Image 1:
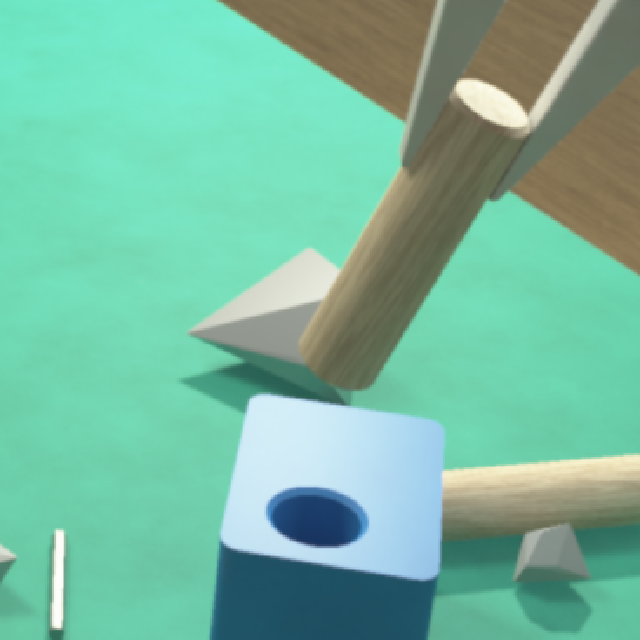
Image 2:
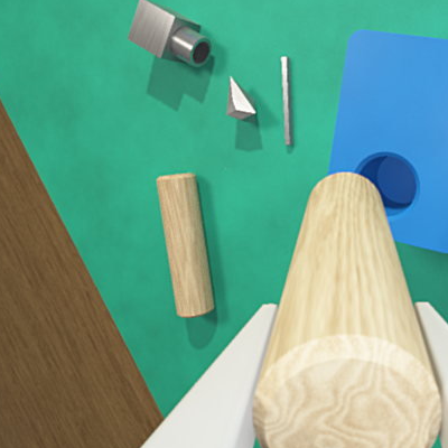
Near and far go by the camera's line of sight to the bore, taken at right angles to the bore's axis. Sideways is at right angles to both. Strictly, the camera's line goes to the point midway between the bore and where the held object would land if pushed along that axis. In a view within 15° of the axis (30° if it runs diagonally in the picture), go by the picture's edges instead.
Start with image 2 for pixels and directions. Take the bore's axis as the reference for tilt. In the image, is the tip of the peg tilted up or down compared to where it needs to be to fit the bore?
up

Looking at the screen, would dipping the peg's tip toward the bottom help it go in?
Yes

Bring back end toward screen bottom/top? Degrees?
Toward screen top, 15°

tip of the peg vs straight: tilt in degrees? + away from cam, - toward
+13°
